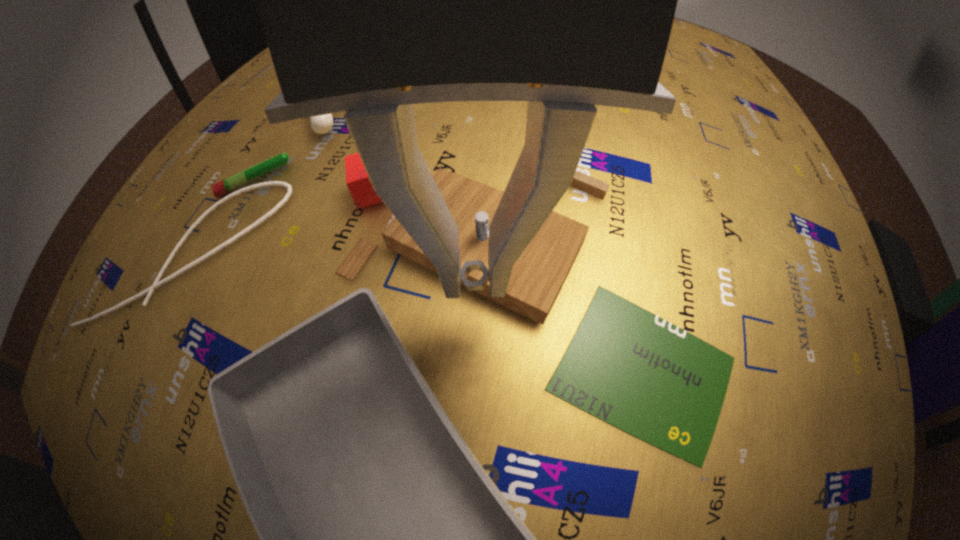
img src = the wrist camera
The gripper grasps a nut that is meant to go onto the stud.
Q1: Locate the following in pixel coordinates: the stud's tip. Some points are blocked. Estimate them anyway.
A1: (481, 216)
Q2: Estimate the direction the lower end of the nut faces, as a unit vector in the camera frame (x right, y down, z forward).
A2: [0.13, 0.38, 0.92]
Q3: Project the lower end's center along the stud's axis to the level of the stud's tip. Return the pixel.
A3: (476, 284)
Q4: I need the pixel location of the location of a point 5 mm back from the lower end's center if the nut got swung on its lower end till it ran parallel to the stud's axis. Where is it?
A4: (475, 272)
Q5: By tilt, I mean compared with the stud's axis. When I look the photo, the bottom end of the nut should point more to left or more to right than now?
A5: left
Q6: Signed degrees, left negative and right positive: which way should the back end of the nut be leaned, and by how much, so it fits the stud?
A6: +6°
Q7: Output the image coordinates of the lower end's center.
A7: (475, 278)
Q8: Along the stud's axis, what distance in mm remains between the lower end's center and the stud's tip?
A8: 6 mm
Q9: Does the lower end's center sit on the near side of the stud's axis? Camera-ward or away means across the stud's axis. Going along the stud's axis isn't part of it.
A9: Yes
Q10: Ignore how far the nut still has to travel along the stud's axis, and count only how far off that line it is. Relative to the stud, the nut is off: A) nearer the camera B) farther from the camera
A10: A
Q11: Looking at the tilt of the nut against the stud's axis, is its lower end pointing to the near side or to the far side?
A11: Far side
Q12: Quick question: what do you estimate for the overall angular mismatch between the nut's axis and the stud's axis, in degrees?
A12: 11°
